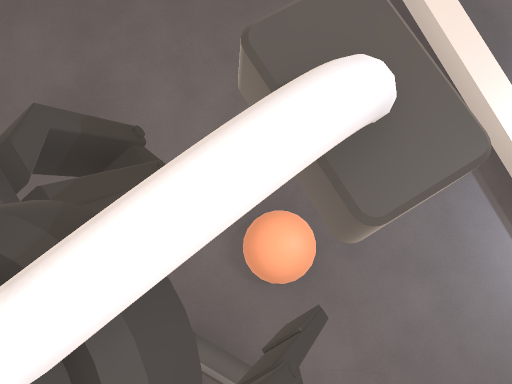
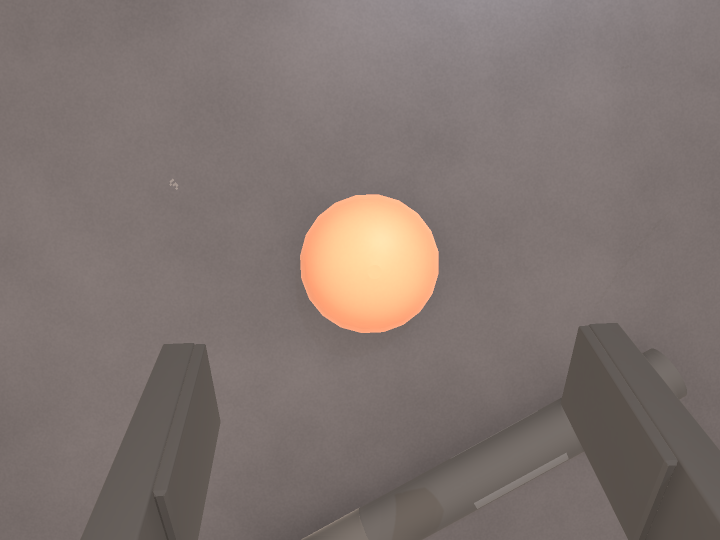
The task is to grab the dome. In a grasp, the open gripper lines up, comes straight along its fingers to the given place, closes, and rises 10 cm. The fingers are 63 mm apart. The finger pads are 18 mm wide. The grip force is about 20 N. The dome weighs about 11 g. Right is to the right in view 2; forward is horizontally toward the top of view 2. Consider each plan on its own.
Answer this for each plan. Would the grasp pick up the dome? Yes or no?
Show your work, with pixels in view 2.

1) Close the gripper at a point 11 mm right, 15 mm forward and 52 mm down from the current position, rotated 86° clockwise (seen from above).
Open fingertips: (401, 139) and (422, 374)
Their height above the table: 18 mm
Way in: clear.
The fingers overlap it by 7 mm from their tips.
They meet a corner or a slope.
That's too steep for friction to hold.
Answer: No

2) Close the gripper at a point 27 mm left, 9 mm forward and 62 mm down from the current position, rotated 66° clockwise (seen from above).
Open fingertips: (218, 175) and (323, 374)
Their height above the table: 9 mm
Way in: clear.
Between the pads: nothing. They close 2 mm short of it.
Answer: No
